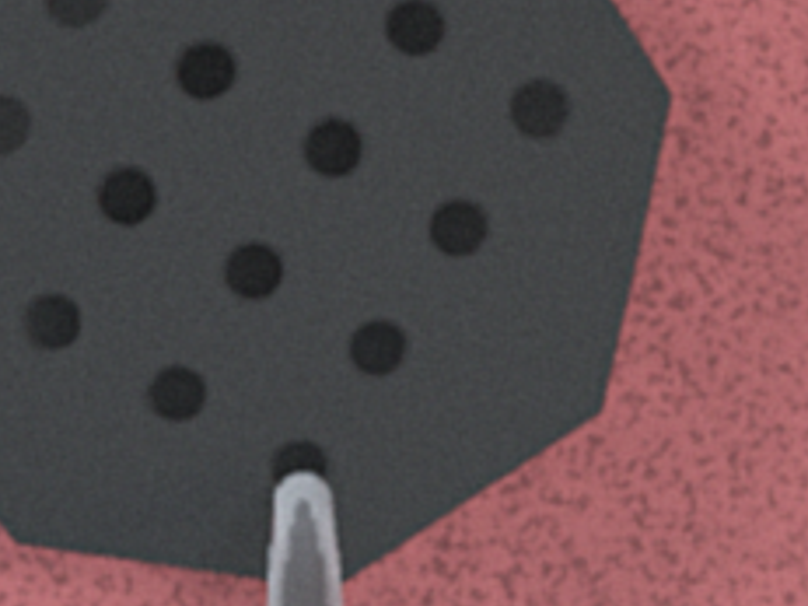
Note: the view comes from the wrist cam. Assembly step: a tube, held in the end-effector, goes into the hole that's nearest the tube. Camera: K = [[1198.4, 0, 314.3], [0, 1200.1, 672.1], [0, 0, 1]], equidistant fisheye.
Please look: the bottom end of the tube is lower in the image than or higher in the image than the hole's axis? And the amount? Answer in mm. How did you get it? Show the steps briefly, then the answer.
Leading end at [303, 499], hole at [300, 469]
Gap along the axis ≈ 18.5 mm
Pushed straight in, it lands at [300, 476]
Its miss has a component of 6.3 px toward the bottom of the picture
Scale that way ≈ 4.46 px/mm
Offset = 6.3 / 4.46 = 1.4 mm
So: 1.4 mm lower
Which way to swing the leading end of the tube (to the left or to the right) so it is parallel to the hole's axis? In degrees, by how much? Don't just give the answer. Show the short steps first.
Leading end at [303, 499]
50 mm back along its center line: [304, 577]
If it were straight, that would be at [312, 584]
The difference has a component of 7.7 px to the left
At about 6.16 px/mm, that's 7.7 / 6.16 = 1.2 mm
Its rear end leans asin(1.2 / 50) = 1° that way, so its leading end points to the right
So: 1° left
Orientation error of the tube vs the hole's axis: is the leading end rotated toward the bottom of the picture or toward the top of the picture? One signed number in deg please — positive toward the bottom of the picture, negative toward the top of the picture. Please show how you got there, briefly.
Leading end at [303, 499]
50 mm back along its center line: [304, 577]
If it were straight, that would be at [312, 584]
The difference has a component of 7.1 px toward the top of the picture
At about 5.8 px/mm, that's 7.1 / 5.8 = 1.2 mm
Its rear end leans asin(1.2 / 50) = 1° that way, so its leading end points toward the bottom of the picture
So: 1
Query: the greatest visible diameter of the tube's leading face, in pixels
50
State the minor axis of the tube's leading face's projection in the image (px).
48
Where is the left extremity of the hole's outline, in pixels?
[272, 470]
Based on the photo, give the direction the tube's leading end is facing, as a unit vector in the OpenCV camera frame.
[-0.01, -0.39, 0.92]
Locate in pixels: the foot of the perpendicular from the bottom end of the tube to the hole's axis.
[302, 492]
